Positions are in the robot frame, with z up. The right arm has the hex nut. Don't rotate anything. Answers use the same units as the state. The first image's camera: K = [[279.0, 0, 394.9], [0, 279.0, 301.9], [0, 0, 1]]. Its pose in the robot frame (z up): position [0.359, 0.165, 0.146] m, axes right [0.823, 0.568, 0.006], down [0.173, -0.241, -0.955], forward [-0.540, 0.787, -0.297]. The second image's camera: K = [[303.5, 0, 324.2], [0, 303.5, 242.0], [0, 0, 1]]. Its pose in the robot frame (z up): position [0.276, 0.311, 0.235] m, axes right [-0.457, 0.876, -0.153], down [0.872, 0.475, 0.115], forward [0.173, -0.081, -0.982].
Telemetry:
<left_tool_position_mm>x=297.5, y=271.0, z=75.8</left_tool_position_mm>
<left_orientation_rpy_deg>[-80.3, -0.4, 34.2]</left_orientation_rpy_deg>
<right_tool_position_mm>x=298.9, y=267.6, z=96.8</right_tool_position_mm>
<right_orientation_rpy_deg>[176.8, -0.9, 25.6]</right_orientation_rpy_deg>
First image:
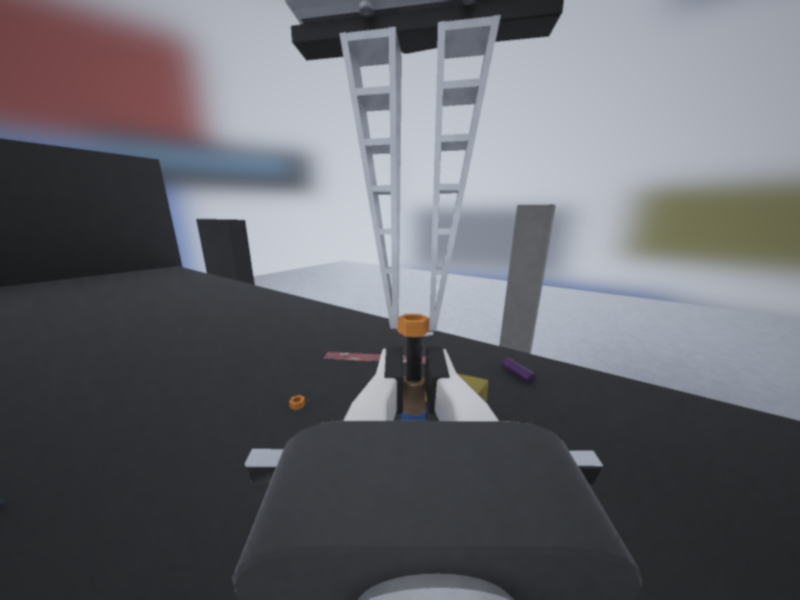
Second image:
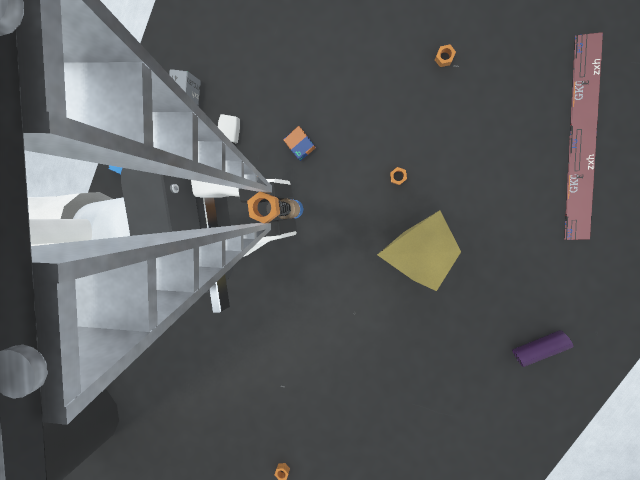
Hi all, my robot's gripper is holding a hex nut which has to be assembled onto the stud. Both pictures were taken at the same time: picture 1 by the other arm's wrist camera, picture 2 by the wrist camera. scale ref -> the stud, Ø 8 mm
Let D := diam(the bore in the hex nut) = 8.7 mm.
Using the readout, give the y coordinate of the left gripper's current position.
271.0 mm

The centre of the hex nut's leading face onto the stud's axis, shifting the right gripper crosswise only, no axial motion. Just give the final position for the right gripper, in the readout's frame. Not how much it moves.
x=297.9, y=270.4, z=96.6

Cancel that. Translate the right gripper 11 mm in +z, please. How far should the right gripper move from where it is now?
x=0.0, y=0.0, z=11.0
